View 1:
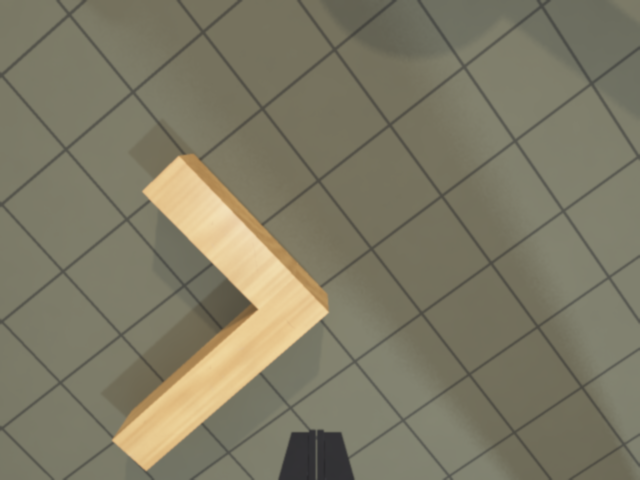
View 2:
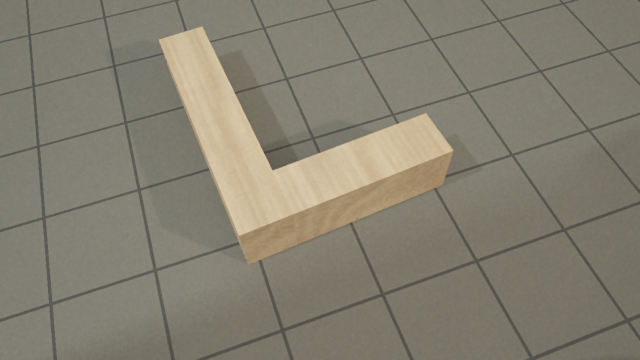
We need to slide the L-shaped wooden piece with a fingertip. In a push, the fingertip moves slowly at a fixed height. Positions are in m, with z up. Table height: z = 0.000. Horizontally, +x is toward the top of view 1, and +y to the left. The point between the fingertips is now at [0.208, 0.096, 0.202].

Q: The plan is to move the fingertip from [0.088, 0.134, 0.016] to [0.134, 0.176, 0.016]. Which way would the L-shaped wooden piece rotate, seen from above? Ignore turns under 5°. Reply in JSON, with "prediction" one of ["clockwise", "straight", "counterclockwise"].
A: {"prediction": "clockwise"}

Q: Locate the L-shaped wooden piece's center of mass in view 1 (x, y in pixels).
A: [223, 315]
